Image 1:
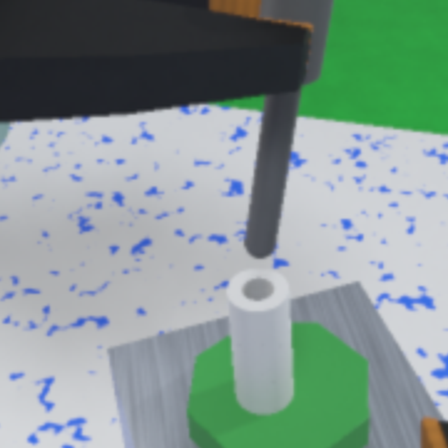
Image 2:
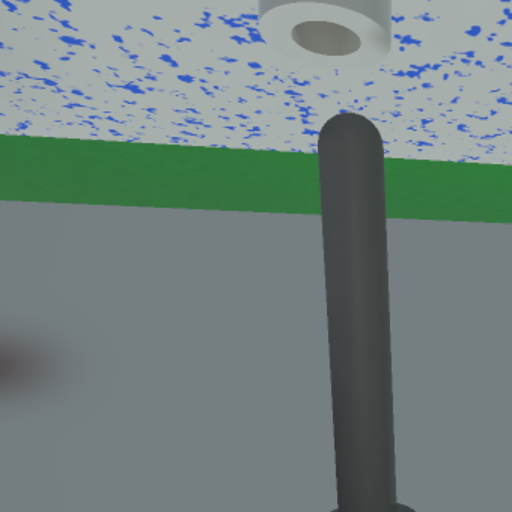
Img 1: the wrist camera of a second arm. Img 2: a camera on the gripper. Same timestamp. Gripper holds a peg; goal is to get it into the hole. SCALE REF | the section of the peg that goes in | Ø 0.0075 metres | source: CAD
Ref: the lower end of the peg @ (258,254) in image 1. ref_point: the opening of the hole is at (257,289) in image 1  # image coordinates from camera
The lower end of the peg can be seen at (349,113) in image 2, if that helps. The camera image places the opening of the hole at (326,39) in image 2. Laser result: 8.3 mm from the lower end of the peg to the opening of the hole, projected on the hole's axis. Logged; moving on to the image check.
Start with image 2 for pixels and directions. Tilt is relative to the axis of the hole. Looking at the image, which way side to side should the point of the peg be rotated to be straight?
Right

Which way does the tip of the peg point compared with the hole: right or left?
Left

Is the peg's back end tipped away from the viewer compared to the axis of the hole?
yes

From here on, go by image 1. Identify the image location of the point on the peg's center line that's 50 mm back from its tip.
(286,70)

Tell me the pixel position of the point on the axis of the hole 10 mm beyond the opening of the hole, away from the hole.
(255,256)

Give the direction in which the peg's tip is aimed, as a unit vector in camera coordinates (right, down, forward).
[-0.11, 0.84, 0.54]

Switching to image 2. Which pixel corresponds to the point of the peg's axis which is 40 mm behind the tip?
(364,447)

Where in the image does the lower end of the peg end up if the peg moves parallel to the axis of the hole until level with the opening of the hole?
(350,40)

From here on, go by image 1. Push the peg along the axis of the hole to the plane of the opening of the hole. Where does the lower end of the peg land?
(260,281)

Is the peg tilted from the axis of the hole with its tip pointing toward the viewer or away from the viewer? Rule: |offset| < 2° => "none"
none

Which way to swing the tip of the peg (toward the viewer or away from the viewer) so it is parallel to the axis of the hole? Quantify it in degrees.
toward, 1°
